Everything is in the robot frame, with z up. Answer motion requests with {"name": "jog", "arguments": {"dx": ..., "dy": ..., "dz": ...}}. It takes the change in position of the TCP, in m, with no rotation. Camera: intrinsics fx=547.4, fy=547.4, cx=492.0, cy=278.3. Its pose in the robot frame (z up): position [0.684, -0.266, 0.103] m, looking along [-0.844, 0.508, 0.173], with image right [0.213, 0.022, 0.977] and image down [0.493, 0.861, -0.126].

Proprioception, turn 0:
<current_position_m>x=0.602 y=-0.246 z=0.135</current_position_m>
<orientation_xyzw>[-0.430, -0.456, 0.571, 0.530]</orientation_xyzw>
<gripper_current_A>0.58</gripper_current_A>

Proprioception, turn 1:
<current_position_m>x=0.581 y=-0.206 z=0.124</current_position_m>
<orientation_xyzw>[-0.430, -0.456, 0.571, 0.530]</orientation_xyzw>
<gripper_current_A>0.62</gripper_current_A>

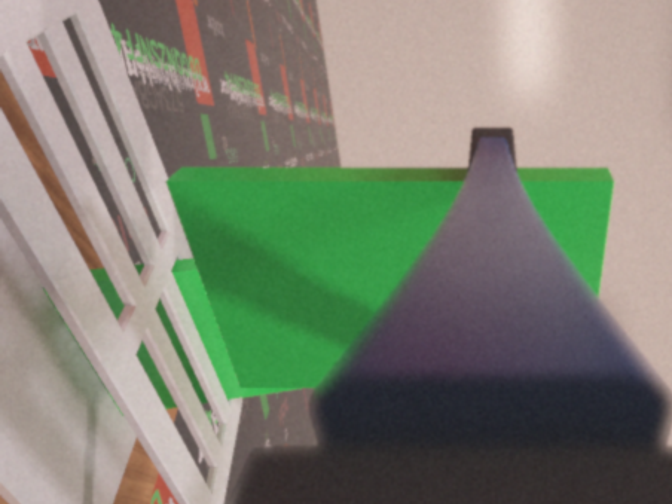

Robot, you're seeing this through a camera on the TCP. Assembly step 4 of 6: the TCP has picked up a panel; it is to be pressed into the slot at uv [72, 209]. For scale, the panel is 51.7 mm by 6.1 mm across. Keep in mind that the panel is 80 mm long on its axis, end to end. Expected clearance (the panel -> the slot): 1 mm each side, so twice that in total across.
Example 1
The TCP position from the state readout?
x=0.581 y=-0.206 z=0.124

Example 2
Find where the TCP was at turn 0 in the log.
x=0.602 y=-0.246 z=0.135

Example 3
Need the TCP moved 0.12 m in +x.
{"name": "jog", "arguments": {"dx": 0.120, "dy": 0.000, "dz": 0.000}}
